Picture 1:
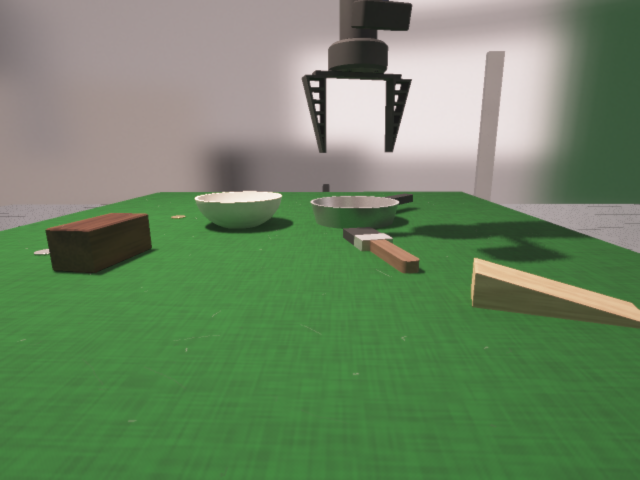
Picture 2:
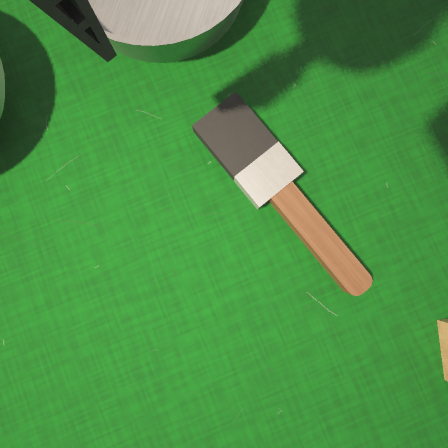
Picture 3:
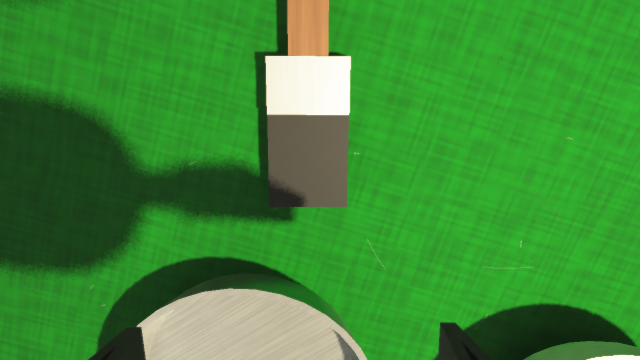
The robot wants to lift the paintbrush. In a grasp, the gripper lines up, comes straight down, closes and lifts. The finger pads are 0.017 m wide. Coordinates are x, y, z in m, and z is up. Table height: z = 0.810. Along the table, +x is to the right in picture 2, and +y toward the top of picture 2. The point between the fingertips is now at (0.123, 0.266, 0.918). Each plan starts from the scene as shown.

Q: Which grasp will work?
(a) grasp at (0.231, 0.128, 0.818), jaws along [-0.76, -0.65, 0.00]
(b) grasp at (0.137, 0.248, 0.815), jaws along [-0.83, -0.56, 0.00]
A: (b)

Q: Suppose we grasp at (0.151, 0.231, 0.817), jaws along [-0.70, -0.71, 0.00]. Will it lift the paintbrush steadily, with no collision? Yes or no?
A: Yes

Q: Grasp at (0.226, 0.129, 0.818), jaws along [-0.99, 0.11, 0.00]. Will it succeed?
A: No

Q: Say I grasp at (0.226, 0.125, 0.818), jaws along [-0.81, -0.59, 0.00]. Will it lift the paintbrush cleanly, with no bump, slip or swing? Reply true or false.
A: false

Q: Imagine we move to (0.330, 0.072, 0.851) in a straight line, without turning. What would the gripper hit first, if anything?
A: Nothing

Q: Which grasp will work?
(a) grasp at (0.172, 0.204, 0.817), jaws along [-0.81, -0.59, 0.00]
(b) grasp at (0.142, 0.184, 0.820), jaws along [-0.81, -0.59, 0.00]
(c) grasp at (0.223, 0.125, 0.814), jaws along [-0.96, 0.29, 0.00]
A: (a)

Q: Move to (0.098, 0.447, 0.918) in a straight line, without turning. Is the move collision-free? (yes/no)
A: yes

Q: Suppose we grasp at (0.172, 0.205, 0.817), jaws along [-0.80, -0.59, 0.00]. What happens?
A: It's held firmly, and lifts cleanly.
